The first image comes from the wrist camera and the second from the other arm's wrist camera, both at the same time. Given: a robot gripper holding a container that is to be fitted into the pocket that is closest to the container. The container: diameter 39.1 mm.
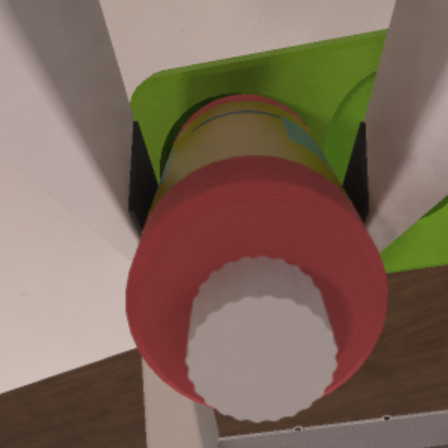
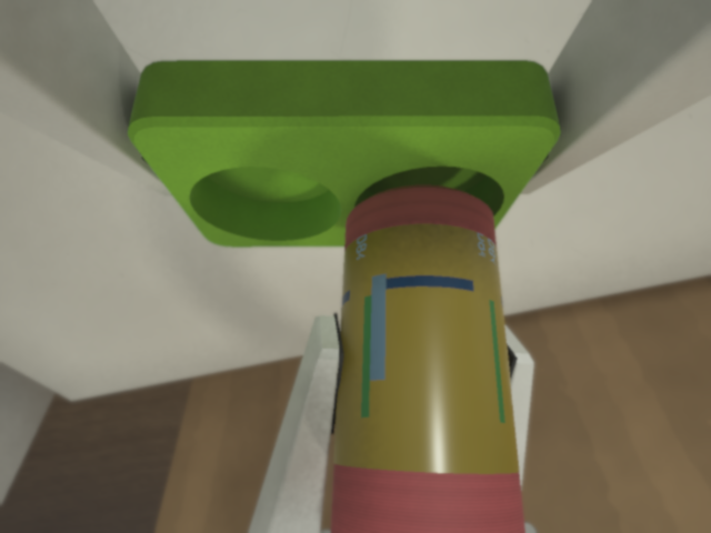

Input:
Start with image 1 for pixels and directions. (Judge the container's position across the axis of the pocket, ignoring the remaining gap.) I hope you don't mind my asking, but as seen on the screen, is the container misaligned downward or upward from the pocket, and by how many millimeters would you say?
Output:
Upward, 1 mm
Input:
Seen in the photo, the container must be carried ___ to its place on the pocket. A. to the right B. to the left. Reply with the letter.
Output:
B
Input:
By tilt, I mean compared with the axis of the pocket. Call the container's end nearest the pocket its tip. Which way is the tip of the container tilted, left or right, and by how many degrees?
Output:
Left, 2 degrees
